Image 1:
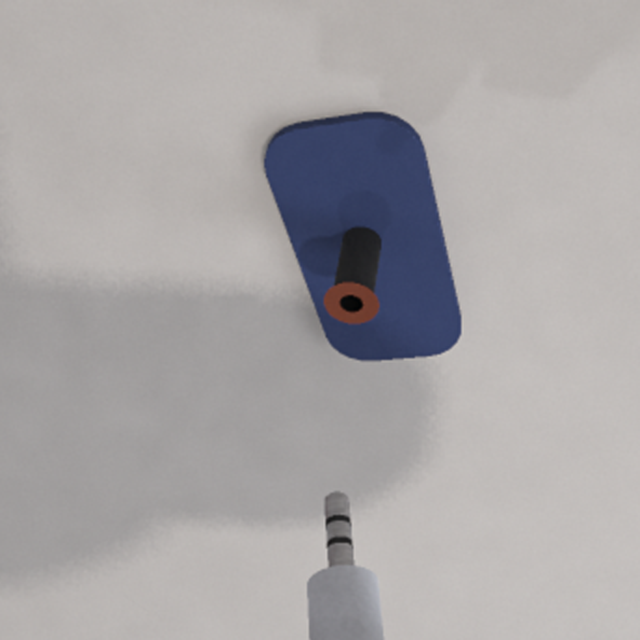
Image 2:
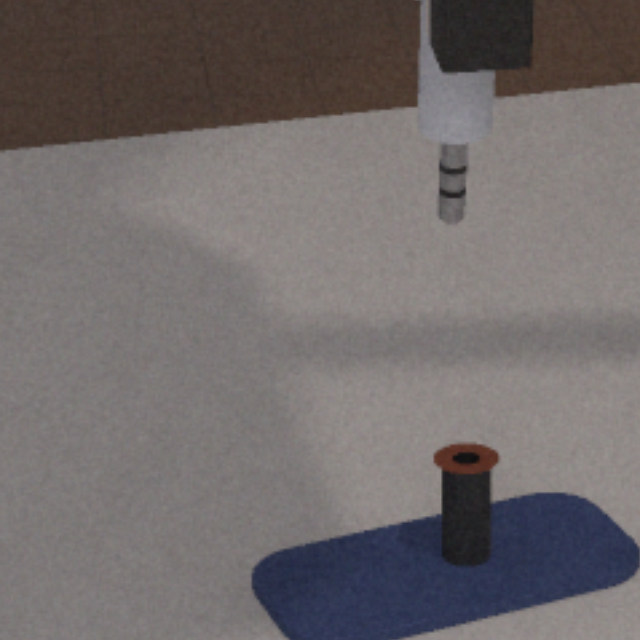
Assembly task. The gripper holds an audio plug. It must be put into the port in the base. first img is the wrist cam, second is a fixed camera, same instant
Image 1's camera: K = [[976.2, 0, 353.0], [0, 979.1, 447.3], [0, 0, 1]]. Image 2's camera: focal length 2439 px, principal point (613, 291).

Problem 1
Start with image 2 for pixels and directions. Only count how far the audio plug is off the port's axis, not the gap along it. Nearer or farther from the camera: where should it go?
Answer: farther
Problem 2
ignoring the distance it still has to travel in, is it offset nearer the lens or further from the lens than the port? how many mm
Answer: nearer the lens, 2.6 mm
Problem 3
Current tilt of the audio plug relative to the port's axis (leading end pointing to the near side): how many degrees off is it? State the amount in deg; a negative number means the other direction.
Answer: -10.6
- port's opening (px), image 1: (351, 303)
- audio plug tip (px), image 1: (336, 496)
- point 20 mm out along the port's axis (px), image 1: (335, 397)
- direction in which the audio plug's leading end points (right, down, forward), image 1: [-0.07, -0.79, 0.61]
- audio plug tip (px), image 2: (451, 219)
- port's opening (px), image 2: (466, 458)
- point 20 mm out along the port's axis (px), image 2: (466, 324)
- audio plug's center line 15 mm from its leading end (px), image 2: (455, 118)
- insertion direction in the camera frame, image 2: [-0.02, 0.92, 0.40]
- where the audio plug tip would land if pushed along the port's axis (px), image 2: (451, 467)
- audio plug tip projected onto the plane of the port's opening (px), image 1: (365, 315)
